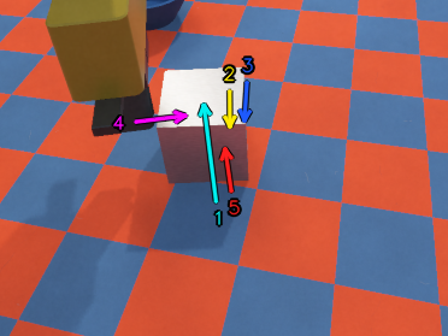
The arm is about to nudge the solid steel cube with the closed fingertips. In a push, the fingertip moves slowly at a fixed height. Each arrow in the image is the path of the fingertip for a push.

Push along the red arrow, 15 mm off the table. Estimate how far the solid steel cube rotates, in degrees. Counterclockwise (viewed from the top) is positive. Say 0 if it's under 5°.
14
